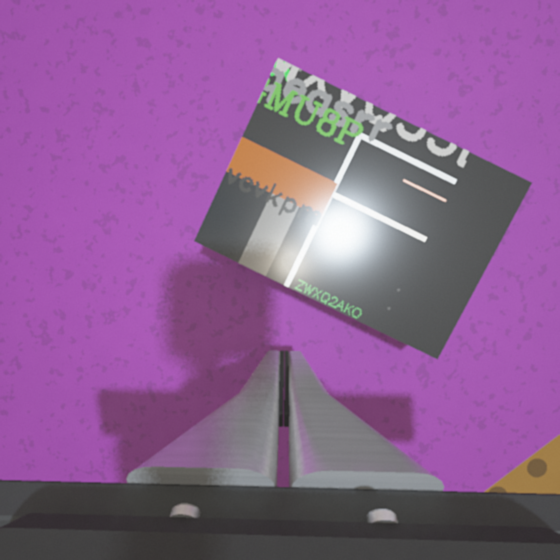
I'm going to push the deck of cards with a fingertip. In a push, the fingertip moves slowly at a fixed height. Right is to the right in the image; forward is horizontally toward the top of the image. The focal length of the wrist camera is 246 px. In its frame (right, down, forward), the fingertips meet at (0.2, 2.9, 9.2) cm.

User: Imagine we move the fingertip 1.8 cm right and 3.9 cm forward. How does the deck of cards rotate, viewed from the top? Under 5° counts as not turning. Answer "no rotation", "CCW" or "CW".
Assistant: no rotation
